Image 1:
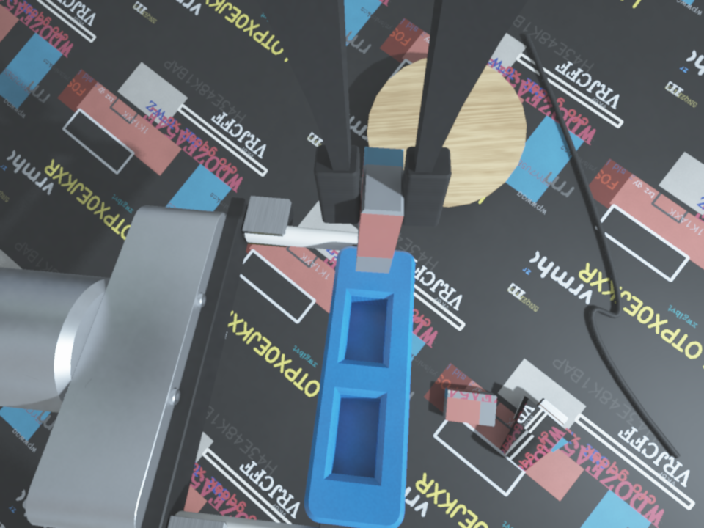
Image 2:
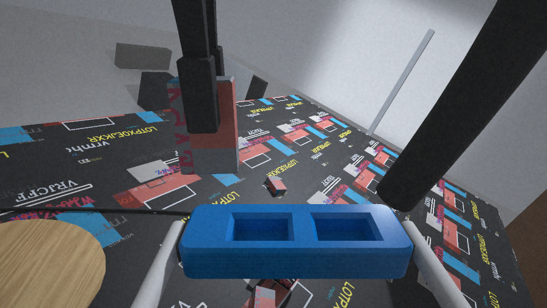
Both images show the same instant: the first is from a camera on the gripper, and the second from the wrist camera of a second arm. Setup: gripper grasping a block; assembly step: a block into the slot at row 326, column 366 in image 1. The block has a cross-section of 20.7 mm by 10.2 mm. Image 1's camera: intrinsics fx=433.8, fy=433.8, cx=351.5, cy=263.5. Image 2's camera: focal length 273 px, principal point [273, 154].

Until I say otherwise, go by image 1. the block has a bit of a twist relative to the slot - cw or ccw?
ccw
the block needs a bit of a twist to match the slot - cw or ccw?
cw
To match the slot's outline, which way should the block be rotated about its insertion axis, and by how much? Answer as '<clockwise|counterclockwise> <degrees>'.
clockwise 3
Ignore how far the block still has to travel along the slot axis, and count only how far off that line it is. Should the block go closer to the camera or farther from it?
Closer
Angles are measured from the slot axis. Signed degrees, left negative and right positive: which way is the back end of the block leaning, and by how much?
+2°
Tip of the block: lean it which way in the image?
Right
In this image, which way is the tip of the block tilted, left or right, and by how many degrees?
Left, 2 degrees
